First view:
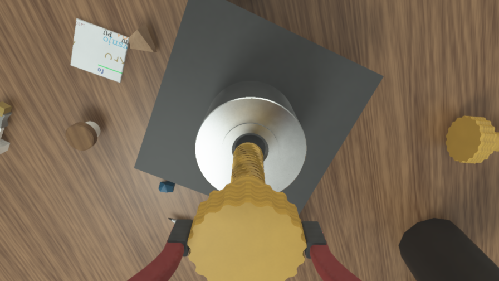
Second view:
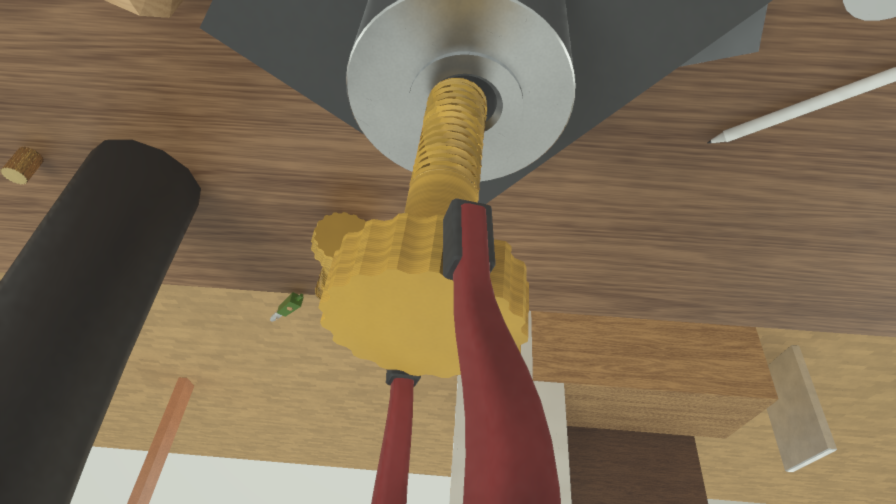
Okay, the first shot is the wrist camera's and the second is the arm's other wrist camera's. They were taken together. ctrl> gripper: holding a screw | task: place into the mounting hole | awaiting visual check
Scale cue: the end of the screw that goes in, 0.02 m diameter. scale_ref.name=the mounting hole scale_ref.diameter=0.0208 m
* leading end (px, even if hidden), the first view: [248, 155]
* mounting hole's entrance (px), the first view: [250, 150]
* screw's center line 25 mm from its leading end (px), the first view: [247, 174]
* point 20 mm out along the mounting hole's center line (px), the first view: [250, 163]
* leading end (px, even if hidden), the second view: [457, 102]
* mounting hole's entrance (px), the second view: [465, 106]
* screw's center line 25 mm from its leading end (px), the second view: [449, 153]
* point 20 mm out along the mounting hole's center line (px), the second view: [462, 146]
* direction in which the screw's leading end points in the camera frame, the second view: [0.11, -0.79, 0.61]
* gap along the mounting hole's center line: 0.0010 m
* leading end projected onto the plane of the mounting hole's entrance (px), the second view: [457, 100]
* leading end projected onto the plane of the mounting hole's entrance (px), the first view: [248, 154]
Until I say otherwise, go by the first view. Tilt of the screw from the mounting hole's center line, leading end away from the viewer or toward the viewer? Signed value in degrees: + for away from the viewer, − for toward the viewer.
-2
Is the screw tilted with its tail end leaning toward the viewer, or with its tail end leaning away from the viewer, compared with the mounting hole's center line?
away
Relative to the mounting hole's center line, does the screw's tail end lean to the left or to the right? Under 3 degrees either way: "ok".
ok
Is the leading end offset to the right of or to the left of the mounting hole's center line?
left
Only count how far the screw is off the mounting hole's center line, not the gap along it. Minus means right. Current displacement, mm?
1.3 mm
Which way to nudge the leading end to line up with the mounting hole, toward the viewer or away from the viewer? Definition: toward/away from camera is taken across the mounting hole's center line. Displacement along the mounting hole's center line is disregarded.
toward
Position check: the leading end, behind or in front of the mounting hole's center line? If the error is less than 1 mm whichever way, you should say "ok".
behind
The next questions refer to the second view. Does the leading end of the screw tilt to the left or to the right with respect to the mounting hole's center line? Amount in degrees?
2 degrees right
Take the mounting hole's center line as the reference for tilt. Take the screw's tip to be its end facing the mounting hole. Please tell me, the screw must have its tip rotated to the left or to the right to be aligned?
To the left.
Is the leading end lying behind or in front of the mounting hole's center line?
in front
